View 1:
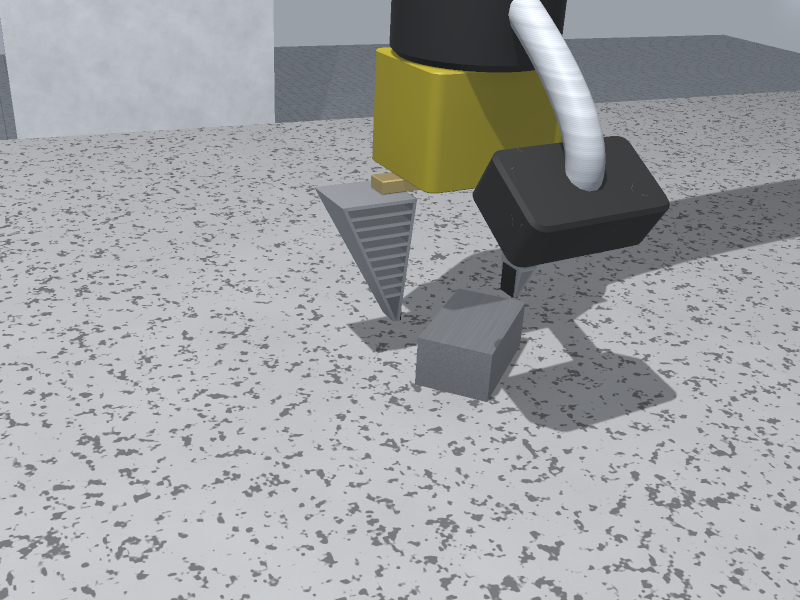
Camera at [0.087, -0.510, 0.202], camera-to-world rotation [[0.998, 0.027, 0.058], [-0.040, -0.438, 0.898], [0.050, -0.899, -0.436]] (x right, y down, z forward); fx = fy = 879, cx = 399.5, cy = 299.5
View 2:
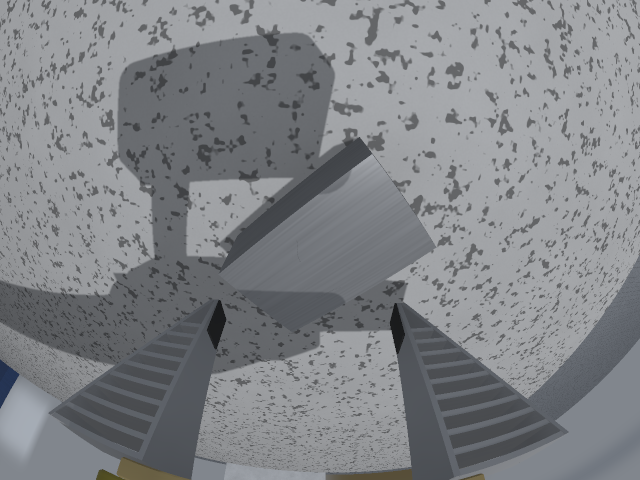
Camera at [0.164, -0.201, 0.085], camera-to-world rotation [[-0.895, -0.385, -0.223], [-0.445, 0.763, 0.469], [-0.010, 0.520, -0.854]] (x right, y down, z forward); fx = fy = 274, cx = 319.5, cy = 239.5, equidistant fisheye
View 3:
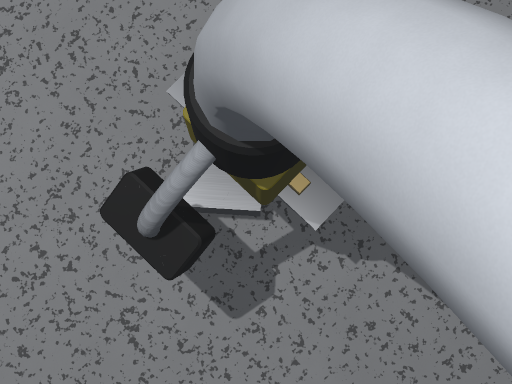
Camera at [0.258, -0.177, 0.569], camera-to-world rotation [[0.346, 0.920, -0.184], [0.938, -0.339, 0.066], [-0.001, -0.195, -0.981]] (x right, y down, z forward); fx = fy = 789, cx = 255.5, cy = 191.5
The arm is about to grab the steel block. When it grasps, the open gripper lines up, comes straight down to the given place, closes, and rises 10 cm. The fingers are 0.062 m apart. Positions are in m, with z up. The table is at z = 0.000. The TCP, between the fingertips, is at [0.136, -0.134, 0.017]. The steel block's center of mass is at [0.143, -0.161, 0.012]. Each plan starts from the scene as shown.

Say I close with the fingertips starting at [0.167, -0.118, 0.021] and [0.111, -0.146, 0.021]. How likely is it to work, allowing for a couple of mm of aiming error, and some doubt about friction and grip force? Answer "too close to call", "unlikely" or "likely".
unlikely

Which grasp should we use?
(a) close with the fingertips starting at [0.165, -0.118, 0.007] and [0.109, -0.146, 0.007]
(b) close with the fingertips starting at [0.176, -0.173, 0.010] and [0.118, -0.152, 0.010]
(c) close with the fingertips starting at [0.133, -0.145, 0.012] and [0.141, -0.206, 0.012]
(b)

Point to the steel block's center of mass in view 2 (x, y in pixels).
[323, 240]

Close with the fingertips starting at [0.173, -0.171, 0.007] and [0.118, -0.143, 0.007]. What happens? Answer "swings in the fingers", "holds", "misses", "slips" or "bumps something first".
holds

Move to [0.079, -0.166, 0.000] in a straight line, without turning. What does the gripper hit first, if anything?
The steel block

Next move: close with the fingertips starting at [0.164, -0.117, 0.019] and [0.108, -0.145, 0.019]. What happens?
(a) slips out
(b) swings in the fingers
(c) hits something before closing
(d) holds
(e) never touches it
a
